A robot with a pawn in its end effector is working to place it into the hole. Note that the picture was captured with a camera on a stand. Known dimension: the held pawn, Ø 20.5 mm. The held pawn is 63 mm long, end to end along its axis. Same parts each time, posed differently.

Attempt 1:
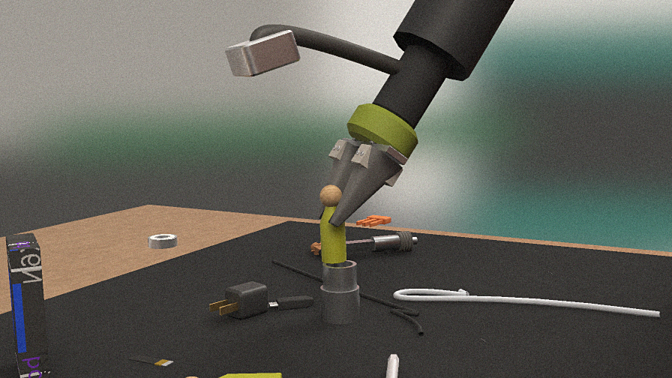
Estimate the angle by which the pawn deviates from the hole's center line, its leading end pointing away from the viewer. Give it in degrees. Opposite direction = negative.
1
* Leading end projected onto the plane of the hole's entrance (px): (334, 261)

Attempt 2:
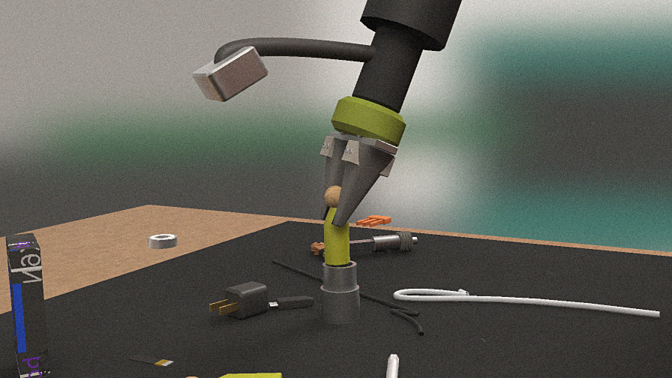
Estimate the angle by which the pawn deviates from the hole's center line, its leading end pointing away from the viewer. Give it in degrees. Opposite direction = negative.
-1
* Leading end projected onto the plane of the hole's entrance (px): (337, 263)

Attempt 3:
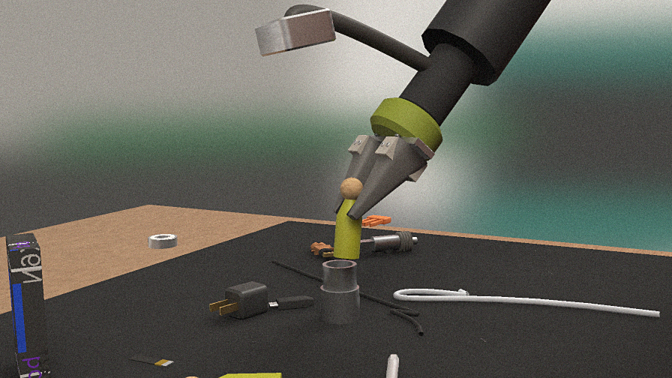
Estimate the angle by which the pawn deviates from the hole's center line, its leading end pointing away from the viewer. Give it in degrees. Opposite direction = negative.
-5
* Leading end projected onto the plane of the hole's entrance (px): (346, 268)

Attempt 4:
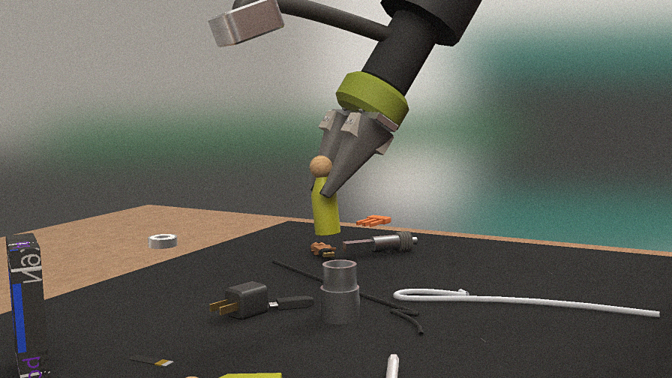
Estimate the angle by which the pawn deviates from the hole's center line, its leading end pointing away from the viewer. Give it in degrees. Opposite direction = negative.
-2
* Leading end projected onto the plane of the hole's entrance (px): (328, 264)

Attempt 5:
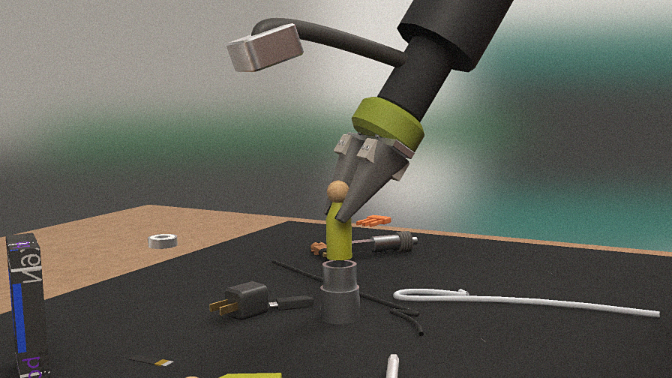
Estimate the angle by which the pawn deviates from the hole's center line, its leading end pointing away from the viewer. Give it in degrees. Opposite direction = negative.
0
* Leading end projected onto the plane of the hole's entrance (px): (339, 263)

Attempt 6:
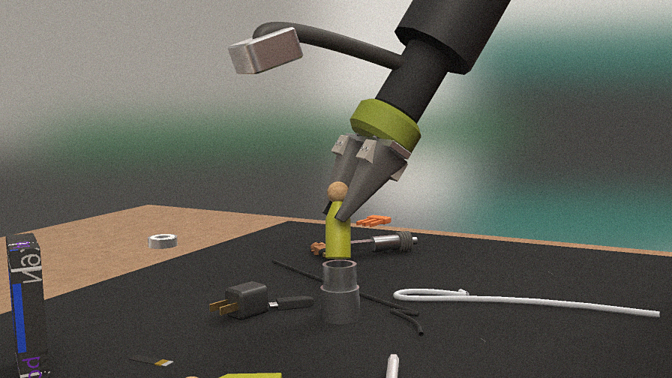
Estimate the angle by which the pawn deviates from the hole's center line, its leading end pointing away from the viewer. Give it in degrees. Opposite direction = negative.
-18
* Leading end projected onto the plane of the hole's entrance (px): (338, 263)

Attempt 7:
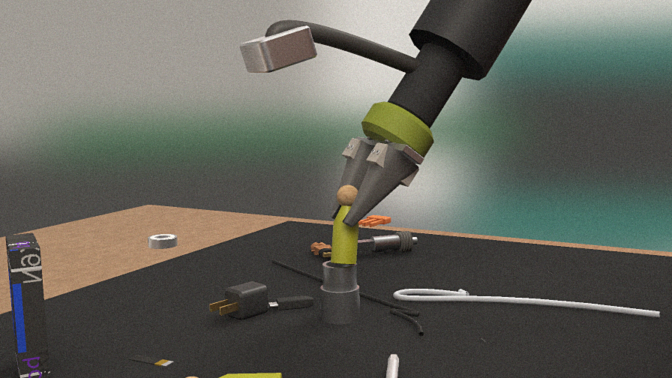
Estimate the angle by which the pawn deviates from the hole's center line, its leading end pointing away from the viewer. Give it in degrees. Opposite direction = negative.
-11
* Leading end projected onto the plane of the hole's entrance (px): (343, 266)

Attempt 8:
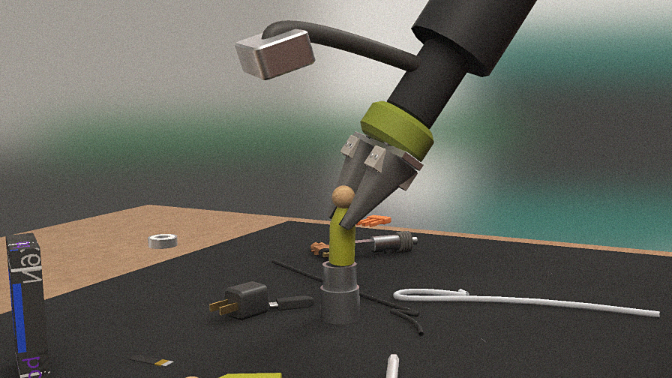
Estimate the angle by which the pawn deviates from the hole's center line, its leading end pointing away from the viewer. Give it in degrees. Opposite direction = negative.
5
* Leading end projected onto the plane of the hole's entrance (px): (341, 265)
